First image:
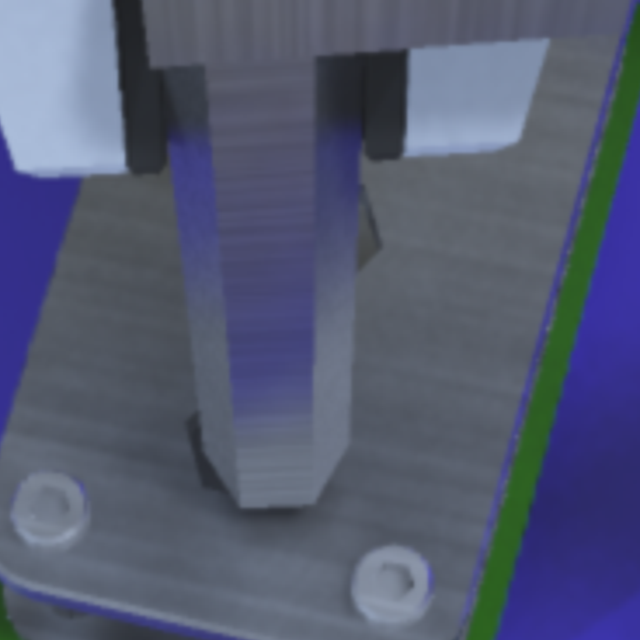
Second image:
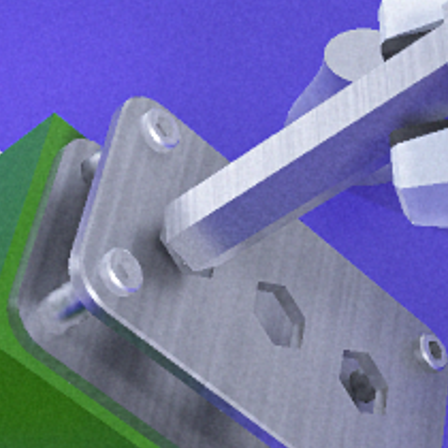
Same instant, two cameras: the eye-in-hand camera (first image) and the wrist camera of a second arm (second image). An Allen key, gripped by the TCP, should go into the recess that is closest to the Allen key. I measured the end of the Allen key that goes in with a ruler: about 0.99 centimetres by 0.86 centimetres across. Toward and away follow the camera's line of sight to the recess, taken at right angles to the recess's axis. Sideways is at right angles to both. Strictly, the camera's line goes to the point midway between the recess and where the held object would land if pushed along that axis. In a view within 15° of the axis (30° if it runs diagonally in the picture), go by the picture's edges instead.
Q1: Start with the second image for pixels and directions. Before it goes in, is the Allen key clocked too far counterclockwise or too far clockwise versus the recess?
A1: counterclockwise

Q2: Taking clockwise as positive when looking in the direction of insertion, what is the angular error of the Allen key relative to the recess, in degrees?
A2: -16.1°

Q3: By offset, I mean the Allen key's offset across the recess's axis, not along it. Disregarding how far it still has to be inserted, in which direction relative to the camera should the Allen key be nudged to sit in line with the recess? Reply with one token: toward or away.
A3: away

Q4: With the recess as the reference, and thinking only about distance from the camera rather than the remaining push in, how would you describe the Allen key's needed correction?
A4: Further from the camera
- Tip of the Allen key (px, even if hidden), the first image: [276, 452]
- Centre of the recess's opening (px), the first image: [254, 437]
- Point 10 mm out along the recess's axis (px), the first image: [249, 359]
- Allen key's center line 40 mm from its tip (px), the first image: [260, 29]
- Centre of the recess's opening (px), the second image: [189, 243]
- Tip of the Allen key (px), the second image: [188, 238]
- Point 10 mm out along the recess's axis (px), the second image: [246, 207]
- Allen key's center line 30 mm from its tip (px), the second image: [375, 120]
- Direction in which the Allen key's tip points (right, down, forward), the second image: [-0.63, 0.36, 0.69]
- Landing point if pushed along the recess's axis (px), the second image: [174, 247]
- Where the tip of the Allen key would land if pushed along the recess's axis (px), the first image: [276, 469]

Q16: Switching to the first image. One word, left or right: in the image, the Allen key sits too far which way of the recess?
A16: right

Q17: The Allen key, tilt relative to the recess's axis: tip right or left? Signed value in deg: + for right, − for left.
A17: 0.0
